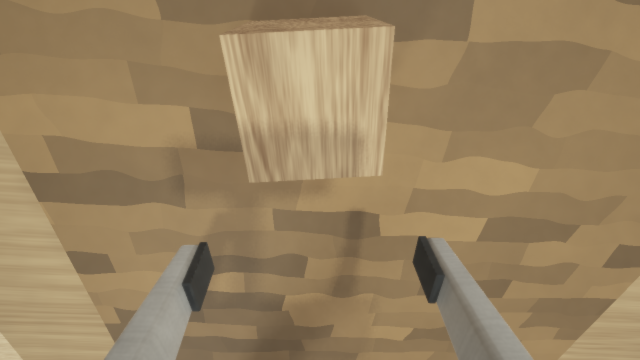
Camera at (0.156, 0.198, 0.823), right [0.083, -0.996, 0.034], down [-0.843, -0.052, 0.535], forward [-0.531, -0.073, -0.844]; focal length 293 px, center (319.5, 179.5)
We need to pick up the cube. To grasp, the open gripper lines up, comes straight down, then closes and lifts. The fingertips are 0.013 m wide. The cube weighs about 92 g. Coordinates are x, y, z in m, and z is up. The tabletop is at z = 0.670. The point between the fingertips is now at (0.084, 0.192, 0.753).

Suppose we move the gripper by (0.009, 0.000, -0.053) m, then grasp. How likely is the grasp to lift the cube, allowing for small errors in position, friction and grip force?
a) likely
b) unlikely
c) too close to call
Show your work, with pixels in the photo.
Open fingertips: (240, 155) and (385, 152)
Their height above the table: 0.030 m
Way in: clear.
The fingers overlap it by 0.024 m from their tips.
Width at the pads: 0.052 m
Once gripped, the pads press on it head-on.
Weight: about 92 g
Center of mass: (311, 93), 0.026 m horizontally from the middle of where it's gripped
The pads can hold that.
Answer: a

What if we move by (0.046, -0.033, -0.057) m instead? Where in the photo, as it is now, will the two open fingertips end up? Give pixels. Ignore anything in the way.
(317, 78) and (476, 75)

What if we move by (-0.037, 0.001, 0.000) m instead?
(219, 319) and (389, 313)
